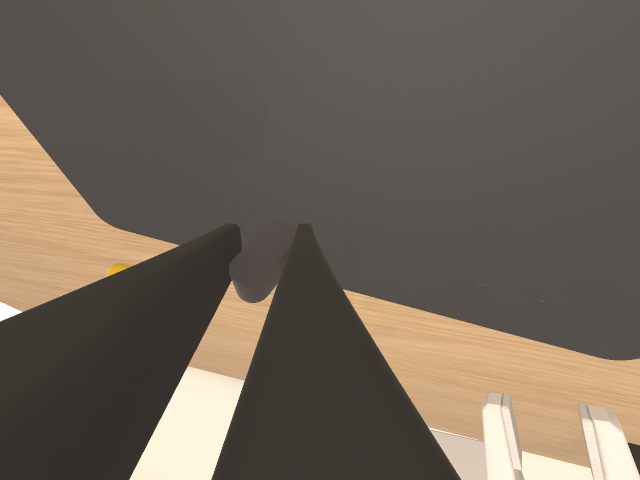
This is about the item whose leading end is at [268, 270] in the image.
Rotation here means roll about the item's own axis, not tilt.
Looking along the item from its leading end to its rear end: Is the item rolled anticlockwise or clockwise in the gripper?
anticlockwise
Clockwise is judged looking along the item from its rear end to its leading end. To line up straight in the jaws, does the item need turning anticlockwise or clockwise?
anticlockwise
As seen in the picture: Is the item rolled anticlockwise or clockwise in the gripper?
clockwise
